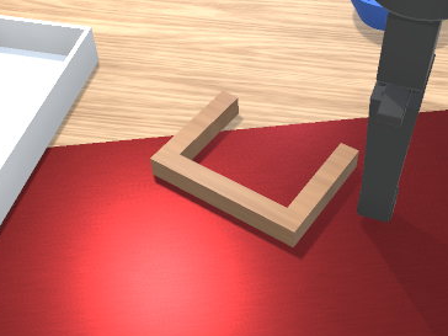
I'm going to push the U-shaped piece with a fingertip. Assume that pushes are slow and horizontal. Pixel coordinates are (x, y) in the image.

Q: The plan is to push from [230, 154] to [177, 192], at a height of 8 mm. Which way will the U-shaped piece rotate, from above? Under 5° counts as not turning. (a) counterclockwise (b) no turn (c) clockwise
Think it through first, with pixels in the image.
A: In the image, it goes mostly left.
The center of mass is at [245, 173].
The push's line passes above the center of mass.
Pushing left, above the center of mass, turns it counterclockwise.
Answer: a
